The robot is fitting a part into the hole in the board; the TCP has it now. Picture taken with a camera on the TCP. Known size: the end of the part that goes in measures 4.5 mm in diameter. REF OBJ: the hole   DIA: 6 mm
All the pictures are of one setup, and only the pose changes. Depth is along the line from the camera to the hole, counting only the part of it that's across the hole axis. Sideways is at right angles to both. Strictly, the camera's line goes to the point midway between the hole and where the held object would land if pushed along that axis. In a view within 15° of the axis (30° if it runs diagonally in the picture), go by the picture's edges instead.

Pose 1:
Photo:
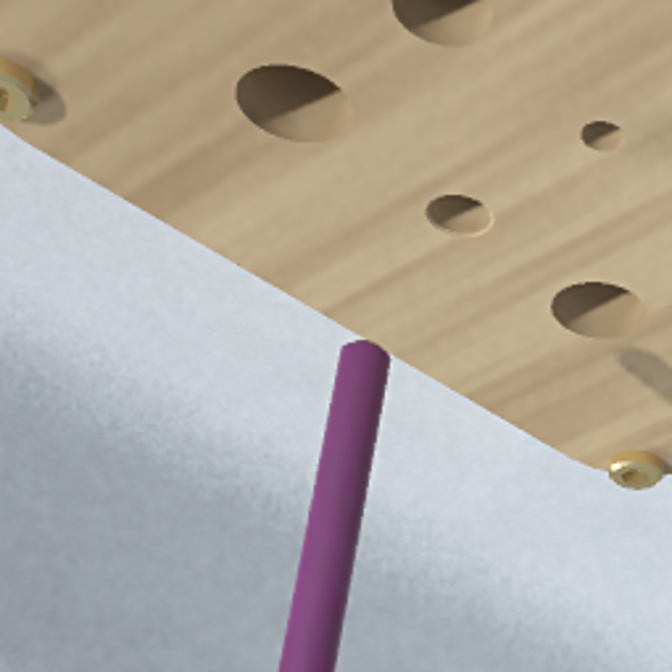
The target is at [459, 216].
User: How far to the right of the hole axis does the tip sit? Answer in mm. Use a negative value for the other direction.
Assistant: -7.1
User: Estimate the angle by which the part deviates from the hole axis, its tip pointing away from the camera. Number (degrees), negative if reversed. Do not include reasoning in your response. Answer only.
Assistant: -2
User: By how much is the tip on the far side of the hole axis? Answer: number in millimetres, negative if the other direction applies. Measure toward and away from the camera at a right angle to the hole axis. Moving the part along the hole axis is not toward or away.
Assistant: -4.6
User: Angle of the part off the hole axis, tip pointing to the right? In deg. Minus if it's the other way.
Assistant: 3
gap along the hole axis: 20.7 mm

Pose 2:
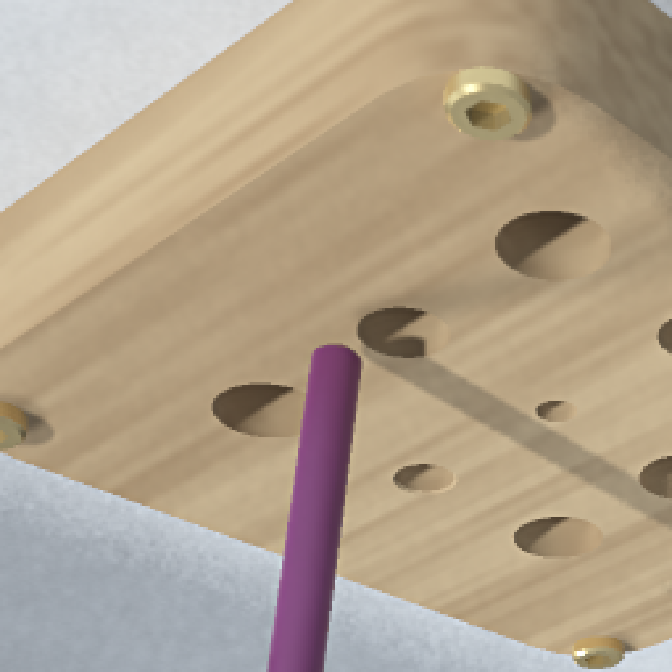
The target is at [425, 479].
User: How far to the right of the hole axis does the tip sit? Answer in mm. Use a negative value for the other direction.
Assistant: -8.3
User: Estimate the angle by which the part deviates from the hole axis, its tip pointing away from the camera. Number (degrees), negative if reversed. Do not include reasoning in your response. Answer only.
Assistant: 1
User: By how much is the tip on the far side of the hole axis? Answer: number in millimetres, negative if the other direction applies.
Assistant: -28.4
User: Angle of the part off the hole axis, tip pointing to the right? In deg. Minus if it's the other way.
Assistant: 5
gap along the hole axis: 3.0 mm
